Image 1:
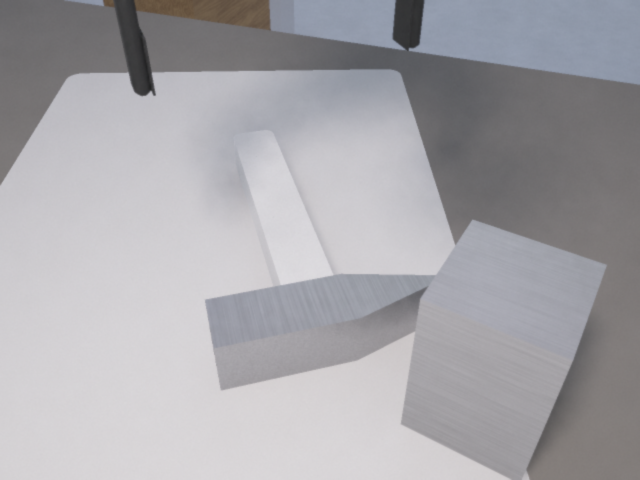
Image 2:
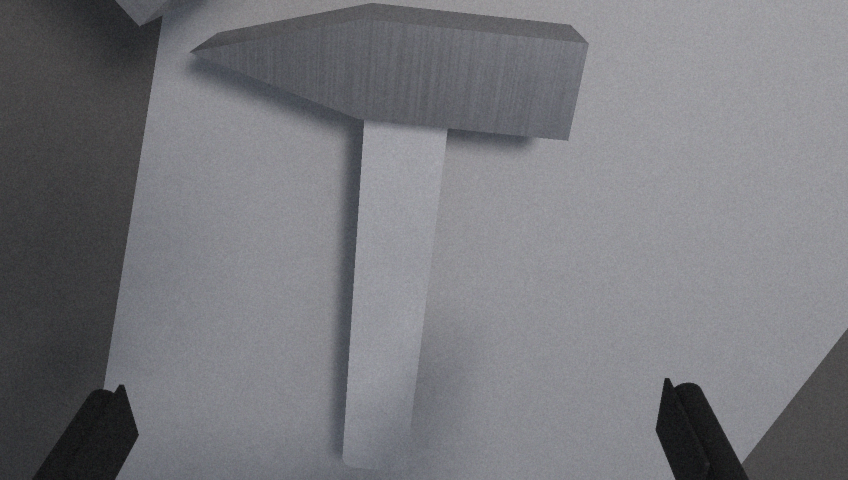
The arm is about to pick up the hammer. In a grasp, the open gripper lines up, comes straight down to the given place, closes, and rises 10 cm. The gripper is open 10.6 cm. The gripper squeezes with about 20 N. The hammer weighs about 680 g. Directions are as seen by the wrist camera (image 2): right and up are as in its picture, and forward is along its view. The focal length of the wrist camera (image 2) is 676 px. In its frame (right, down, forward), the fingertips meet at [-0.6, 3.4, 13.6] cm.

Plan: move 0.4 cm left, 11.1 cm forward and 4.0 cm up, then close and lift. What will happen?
It swings in the fingers, since they grip too far from its center of mass.

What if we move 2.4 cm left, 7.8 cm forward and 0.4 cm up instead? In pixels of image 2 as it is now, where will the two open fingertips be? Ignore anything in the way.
[161, 336] and [494, 332]

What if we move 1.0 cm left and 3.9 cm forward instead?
[159, 372] and [567, 367]
